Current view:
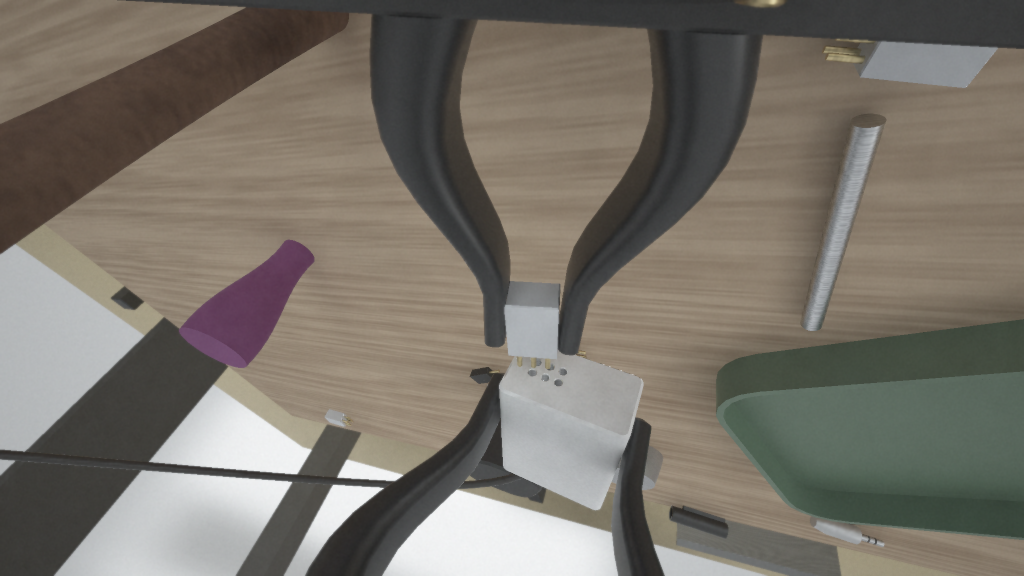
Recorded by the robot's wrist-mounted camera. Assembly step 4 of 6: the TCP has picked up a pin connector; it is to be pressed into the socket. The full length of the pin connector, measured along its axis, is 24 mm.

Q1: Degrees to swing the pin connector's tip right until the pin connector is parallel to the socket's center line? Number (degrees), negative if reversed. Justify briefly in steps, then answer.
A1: Tip at (534, 360)
20 mm back along its center line: (533, 305)
If it were straight, that would be at (537, 306)
The difference has a component of 4.0 px left
At about 4.53 px/mm, that's 4.0 / 4.53 = 0.9 mm
Its rear end leans asin(0.9 / 20) = 3° that way, so its tip points right
Final answer: -3
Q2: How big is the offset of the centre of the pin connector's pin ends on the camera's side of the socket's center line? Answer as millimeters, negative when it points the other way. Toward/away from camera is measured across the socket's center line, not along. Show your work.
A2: Tip at (534, 360), socket at (547, 371)
Gap along the axis ≈ 2.6 mm
Pushed straight in, it lands at (534, 366)
Its miss has a component of 4.7 px away from the camera
Scale that way ≈ 3.27 px/mm
Offset = 4.7 / 3.27 = 1.4 mm
Final answer: -1.4
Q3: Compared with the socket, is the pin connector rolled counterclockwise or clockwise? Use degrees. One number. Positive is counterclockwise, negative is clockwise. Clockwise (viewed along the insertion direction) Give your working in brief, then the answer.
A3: Across its tip, its midline runs from (518, 358) to (550, 361)
Matched to the socket, that would run from (519, 355) to (549, 364)
So it's rolled about 17° counterclockwise
Final answer: 17
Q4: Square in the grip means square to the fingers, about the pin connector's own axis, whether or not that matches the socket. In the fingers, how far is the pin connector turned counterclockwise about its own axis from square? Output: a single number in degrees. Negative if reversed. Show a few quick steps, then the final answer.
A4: Across its tip, its midline runs from (518, 358) to (550, 361)
Square in the fingers, that would run from (518, 359) to (550, 361)
So it's rolled about 1° clockwise
Final answer: -1
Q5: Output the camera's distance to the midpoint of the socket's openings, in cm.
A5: 11.0 cm
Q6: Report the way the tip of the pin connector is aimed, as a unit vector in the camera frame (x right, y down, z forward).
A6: [0.05, 0.72, 0.69]
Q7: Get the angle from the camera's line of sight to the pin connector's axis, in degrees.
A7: 36
